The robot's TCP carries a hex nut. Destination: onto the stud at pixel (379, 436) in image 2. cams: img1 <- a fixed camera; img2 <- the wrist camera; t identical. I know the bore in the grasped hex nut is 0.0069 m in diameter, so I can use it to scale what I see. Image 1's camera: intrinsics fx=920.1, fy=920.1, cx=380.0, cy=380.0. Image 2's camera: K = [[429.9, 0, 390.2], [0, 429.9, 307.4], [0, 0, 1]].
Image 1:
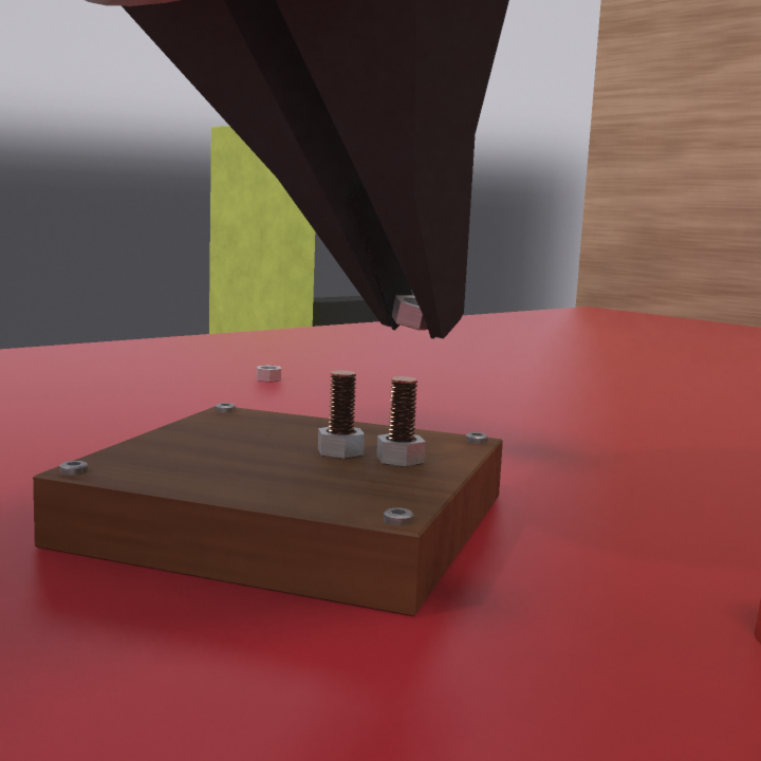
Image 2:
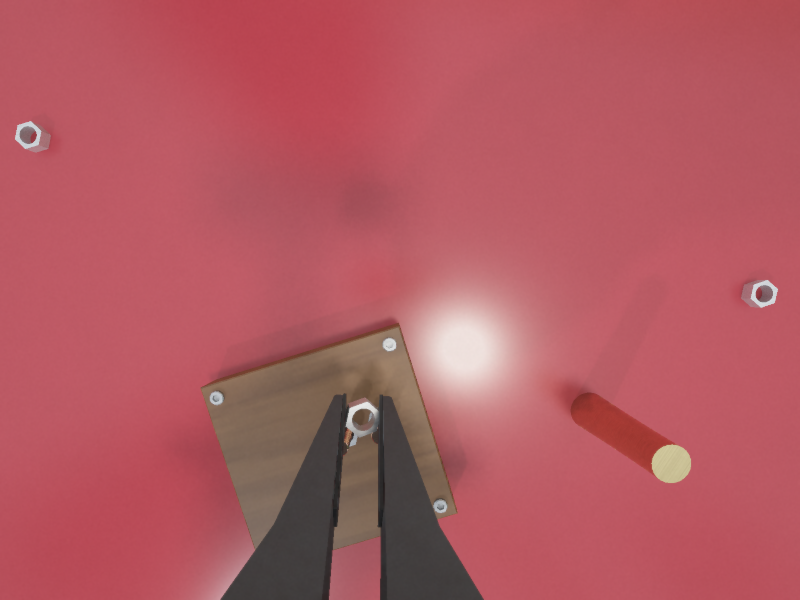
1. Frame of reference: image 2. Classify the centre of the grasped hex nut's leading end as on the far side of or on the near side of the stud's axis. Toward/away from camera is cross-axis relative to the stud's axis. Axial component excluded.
near side

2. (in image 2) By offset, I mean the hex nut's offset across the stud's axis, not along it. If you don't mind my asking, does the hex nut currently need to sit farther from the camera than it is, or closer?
farther

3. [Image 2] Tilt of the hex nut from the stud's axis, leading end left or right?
left

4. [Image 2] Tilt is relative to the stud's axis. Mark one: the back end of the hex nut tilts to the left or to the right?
right

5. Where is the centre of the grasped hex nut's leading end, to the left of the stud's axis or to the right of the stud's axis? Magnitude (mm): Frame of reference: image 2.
7.2 mm left

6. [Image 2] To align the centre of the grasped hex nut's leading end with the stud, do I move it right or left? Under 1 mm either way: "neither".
right
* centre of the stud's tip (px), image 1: (404, 378)
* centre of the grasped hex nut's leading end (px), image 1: (413, 323)
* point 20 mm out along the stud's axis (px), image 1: (408, 287)
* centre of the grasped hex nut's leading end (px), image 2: (361, 414)
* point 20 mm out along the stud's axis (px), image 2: (377, 460)
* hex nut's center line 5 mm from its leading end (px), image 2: (363, 419)
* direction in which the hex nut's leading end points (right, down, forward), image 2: [-0.21, -0.07, 0.98]
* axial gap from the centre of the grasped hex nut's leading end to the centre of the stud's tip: 10.8 mm
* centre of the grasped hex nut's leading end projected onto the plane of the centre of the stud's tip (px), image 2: (363, 404)
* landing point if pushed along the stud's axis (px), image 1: (411, 369)
